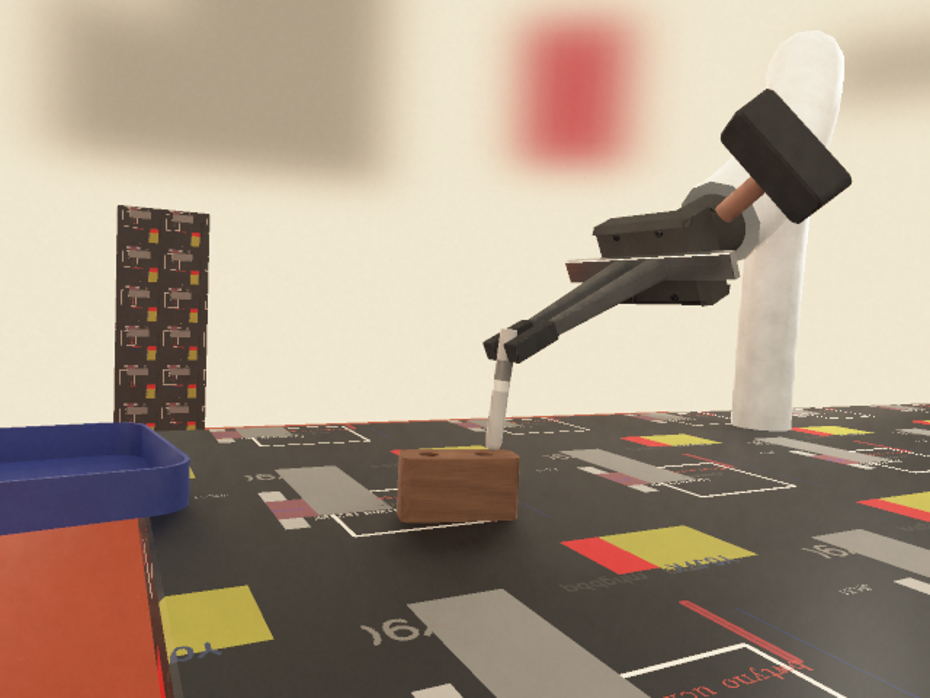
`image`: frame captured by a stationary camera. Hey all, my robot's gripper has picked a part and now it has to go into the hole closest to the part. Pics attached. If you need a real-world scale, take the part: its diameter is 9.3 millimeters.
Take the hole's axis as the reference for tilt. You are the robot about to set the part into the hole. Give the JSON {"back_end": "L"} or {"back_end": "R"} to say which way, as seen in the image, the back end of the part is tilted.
{"back_end": "R"}
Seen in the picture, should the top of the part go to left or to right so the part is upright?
left
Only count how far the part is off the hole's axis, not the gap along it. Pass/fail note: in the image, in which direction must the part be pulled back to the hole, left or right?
Left
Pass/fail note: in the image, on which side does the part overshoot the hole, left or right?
Right
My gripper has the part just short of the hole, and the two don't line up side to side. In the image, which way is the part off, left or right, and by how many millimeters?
Right, 4 mm
